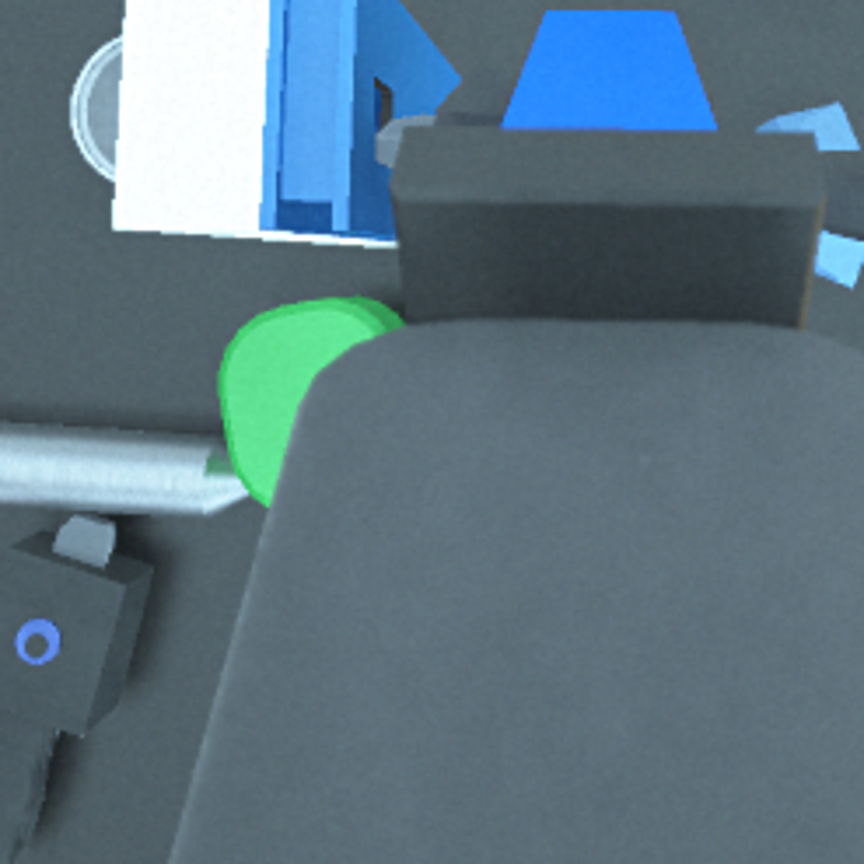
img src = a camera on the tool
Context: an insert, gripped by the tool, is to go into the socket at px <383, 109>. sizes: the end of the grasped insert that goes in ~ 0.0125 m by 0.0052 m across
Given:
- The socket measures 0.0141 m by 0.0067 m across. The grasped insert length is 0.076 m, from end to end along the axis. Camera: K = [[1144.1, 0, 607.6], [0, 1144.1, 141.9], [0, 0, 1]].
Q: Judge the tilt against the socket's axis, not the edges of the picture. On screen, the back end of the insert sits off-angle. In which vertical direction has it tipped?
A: Down
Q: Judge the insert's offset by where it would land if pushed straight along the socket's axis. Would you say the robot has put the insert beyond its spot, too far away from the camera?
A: No
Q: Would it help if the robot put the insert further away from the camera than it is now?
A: Yes
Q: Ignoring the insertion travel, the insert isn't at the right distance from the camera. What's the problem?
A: It's too close to the camera.
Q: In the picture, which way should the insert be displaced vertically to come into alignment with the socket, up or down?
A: Up
